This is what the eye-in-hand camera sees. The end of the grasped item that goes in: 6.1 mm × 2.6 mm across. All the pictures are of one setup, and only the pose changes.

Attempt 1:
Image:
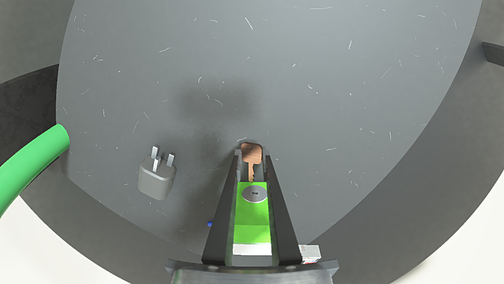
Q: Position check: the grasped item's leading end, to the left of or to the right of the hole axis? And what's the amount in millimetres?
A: 3.5 mm left

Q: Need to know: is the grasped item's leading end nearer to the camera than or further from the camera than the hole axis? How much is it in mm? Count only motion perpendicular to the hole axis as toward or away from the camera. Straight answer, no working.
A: 1.8 mm further
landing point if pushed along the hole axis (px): [251, 192]
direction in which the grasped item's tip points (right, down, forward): [0.00, 0.89, 0.46]

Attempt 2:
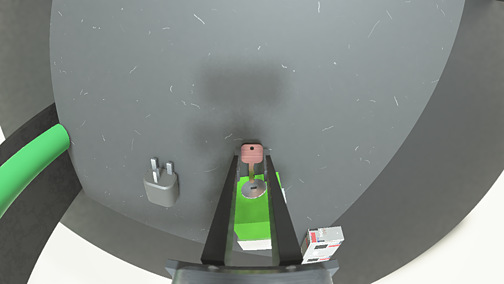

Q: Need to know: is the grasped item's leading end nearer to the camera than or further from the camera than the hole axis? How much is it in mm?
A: 3.1 mm further
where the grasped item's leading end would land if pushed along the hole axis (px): [253, 185]
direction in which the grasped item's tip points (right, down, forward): [0.00, 0.89, 0.46]
